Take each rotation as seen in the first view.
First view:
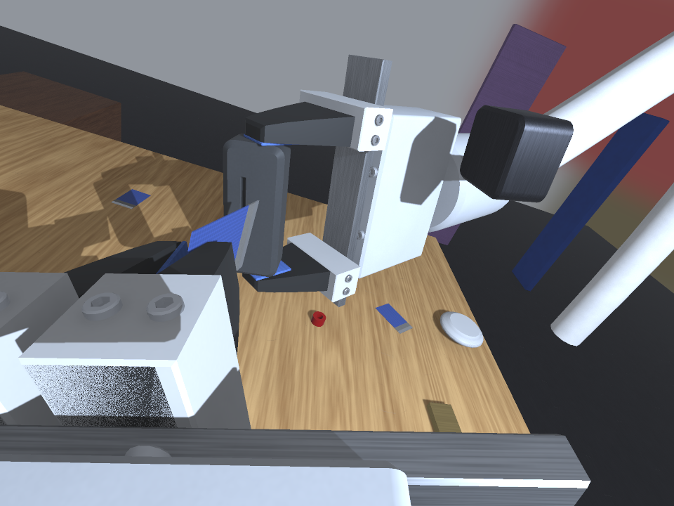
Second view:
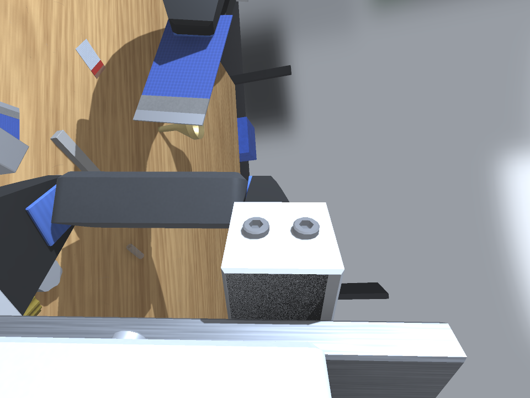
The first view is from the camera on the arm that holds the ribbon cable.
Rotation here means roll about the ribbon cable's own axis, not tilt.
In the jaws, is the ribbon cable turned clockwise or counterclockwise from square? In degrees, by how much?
18° clockwise
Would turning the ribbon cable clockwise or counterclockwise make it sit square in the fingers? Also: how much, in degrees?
18° counterclockwise
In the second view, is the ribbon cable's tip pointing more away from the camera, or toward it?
toward
